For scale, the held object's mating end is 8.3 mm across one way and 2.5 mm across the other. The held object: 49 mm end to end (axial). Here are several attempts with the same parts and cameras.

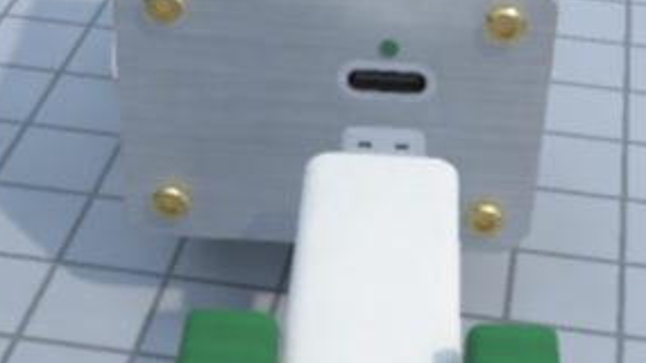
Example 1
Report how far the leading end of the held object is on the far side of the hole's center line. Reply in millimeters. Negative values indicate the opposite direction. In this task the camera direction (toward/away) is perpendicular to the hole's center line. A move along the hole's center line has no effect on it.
0
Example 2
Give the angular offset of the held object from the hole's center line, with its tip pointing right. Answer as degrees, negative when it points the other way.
0
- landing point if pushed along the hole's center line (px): (387, 81)
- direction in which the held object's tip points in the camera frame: [0.00, -0.52, 0.85]

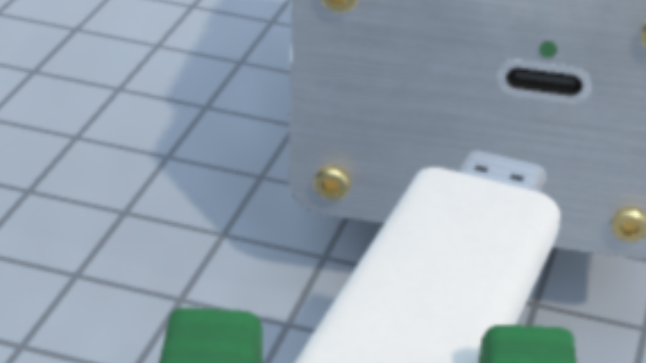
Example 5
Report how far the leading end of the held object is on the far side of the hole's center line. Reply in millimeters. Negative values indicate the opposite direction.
0
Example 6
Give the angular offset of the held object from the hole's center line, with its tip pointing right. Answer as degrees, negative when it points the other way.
11
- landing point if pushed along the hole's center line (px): (524, 74)
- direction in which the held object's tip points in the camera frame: [0.31, -0.44, 0.84]

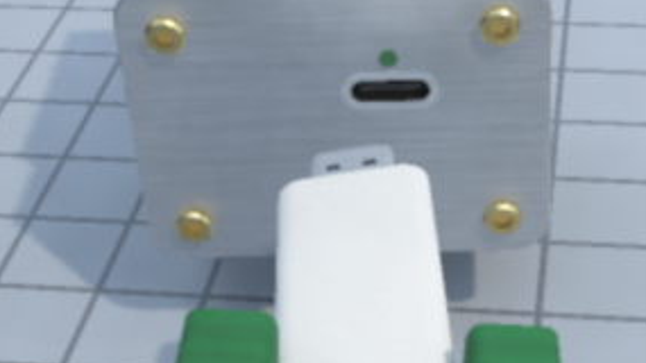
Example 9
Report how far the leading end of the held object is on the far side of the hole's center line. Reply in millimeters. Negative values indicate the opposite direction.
1
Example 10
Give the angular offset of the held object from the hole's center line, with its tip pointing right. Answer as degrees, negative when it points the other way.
-4
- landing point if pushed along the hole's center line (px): (357, 93)
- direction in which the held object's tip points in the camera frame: [-0.08, -0.46, 0.88]

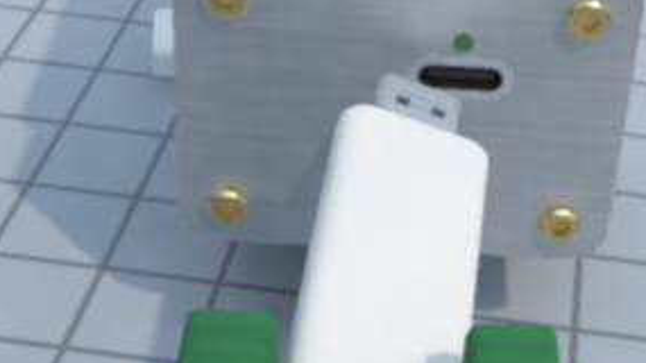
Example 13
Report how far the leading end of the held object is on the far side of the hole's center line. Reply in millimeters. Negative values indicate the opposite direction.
-1
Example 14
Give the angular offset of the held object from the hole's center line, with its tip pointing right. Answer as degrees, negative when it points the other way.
5
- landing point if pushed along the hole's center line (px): (420, 71)
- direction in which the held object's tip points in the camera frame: [0.10, -0.66, 0.75]

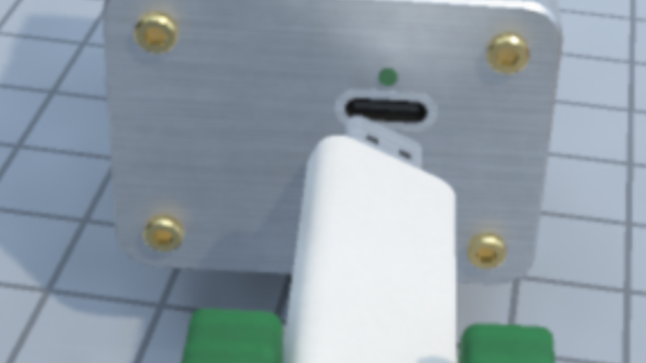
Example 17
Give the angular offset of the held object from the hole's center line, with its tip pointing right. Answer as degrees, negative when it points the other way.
0
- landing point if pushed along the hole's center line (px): (385, 110)
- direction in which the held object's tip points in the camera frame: [0.00, -0.52, 0.85]

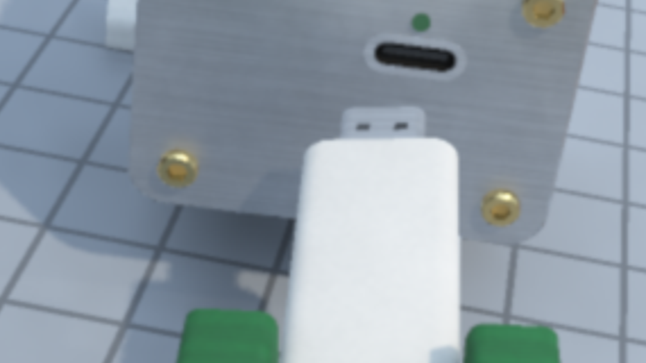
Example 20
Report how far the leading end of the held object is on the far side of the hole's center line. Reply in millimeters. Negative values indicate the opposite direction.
2
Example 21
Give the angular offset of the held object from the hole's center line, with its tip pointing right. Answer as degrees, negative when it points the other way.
0
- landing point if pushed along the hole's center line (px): (385, 76)
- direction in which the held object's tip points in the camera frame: [0.00, -0.59, 0.81]

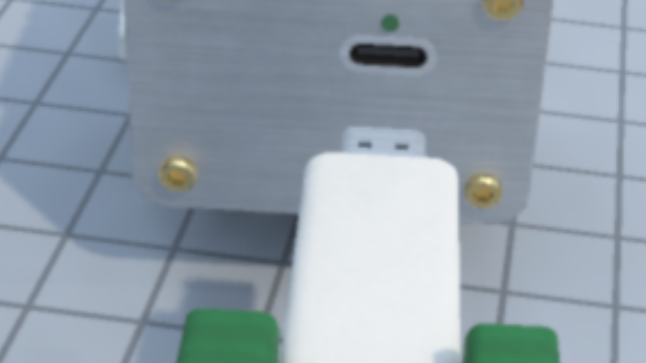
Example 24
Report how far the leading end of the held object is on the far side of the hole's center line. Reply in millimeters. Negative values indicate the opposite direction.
0
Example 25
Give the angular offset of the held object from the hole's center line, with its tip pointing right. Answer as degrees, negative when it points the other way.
0
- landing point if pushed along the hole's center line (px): (388, 54)
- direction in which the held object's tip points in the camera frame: [0.00, -0.52, 0.85]

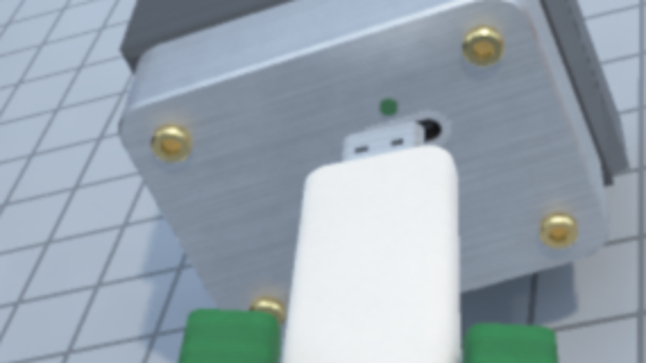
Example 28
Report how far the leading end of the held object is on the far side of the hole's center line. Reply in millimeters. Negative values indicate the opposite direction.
-5
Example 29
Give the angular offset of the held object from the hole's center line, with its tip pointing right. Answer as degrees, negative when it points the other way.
0
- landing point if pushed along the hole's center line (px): (386, 96)
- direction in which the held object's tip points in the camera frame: [0.00, -0.52, 0.85]
